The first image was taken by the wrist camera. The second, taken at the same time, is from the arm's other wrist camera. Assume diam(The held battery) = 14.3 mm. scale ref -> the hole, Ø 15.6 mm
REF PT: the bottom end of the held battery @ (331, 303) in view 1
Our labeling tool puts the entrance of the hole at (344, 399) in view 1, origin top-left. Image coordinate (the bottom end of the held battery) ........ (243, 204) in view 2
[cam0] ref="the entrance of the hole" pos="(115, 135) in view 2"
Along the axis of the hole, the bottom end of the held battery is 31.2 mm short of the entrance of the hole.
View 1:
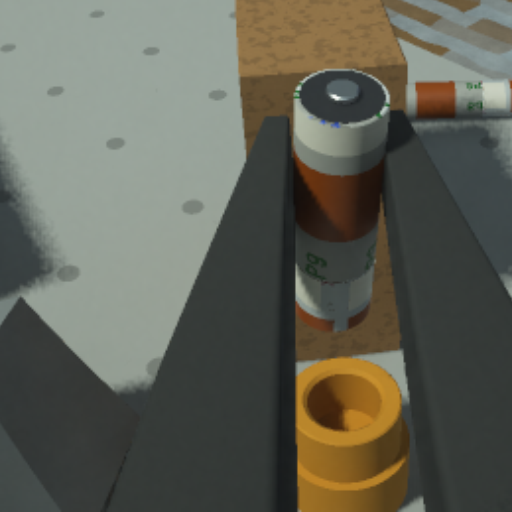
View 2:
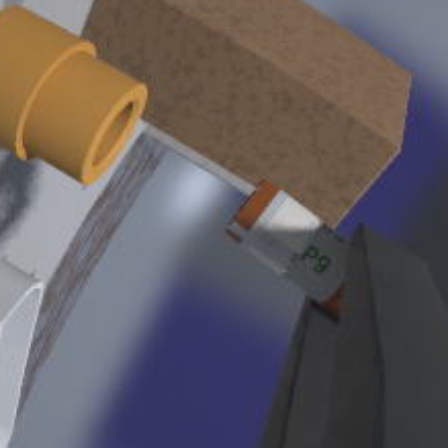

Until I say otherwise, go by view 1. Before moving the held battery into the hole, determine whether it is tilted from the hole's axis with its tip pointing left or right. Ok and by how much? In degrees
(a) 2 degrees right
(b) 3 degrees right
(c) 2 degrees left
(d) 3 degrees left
d
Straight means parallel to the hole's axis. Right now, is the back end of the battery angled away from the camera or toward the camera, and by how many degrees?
Toward the camera, 5 degrees
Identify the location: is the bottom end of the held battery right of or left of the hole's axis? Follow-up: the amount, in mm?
Left, 1.5 mm
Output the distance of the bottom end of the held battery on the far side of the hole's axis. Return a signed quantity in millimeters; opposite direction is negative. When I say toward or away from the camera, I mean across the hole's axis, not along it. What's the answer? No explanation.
0.0
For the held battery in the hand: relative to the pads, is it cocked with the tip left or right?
Left
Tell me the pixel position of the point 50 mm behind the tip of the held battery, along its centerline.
(342, 95)
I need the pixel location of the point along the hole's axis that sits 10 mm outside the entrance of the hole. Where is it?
(342, 371)
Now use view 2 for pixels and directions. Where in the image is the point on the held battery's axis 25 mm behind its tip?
(338, 275)
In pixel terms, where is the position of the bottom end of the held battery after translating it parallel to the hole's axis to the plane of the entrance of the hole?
(118, 129)
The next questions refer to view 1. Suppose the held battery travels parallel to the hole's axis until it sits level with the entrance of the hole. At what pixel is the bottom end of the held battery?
(336, 399)
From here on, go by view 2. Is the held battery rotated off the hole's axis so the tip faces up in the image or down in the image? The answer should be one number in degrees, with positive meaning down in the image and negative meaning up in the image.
-5
